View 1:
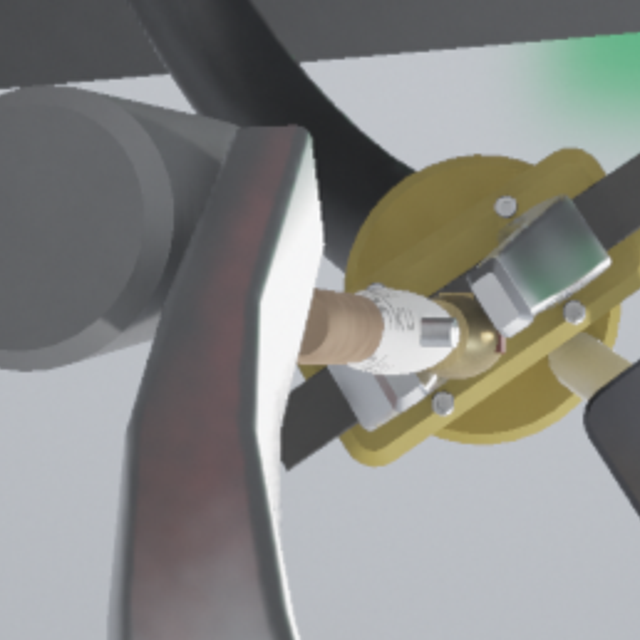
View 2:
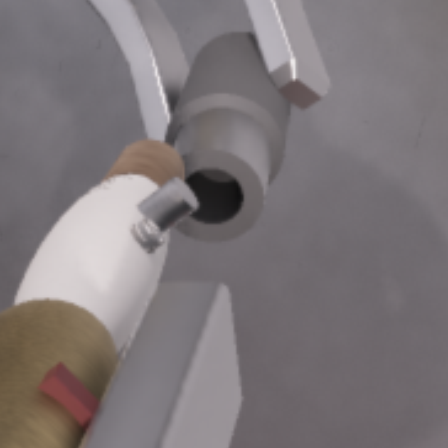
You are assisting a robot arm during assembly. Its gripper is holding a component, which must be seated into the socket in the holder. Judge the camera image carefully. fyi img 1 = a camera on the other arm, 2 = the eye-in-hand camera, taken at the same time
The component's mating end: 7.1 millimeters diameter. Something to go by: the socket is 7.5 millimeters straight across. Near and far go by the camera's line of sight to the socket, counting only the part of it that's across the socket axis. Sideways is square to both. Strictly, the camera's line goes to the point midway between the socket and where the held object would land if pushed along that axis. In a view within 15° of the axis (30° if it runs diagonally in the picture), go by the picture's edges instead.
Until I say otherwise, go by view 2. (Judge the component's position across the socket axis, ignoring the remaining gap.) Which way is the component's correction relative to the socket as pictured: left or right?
Right

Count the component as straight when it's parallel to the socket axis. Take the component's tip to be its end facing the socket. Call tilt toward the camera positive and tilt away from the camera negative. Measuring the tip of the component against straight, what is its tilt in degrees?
-10.0°

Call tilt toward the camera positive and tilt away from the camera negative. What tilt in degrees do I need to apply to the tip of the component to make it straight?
+10.0°

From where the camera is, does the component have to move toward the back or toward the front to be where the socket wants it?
back
